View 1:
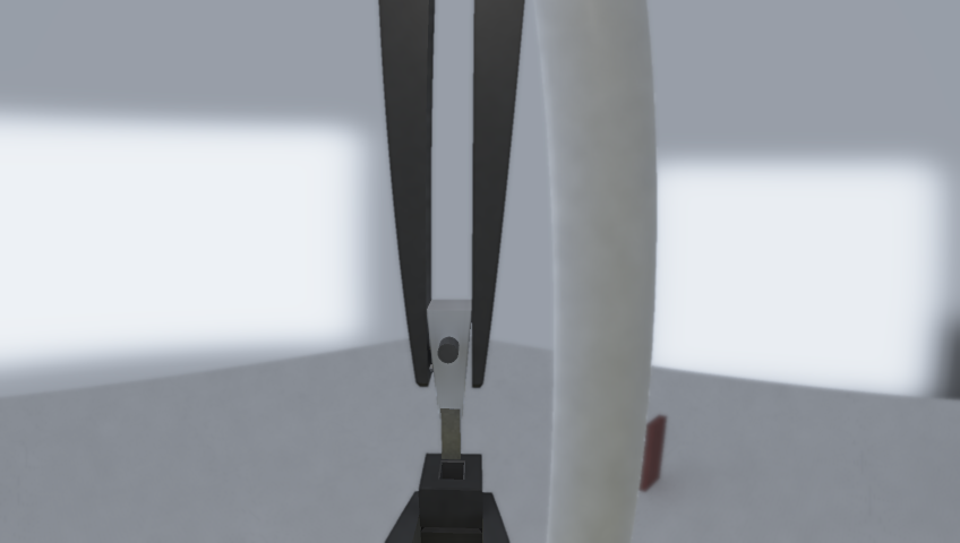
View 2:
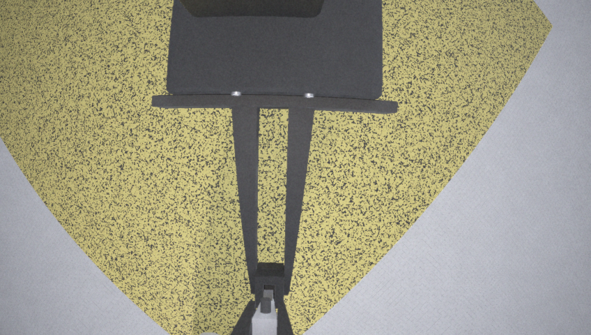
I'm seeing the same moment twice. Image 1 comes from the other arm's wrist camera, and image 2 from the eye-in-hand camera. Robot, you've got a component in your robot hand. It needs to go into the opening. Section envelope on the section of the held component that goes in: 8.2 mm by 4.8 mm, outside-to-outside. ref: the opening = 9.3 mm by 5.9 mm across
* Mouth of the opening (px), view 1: (452, 469)
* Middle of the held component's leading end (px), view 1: (451, 452)
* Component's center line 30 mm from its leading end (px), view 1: (450, 341)
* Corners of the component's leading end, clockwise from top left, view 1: (444, 445), (461, 445), (460, 459), (442, 459)
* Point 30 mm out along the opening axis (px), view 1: (450, 362)
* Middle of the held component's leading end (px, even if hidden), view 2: (268, 296)
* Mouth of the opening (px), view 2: (269, 293)
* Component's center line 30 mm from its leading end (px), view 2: (265, 322)
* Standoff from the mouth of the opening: 5.2 mm
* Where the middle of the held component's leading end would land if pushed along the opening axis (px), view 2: (269, 293)
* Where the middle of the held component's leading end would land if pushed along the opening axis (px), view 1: (452, 469)
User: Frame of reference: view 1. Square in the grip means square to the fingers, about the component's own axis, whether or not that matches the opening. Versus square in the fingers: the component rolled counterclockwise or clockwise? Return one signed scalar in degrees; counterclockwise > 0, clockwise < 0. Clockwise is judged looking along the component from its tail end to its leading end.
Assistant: 0
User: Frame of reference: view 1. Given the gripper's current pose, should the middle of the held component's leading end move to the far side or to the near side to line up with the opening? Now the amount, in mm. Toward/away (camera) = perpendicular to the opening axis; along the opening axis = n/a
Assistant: 0.0 mm
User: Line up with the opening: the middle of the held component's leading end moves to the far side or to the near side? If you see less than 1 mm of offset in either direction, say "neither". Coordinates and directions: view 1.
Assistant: neither
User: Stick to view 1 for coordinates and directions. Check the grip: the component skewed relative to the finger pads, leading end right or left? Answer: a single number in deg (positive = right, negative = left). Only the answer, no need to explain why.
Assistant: 0
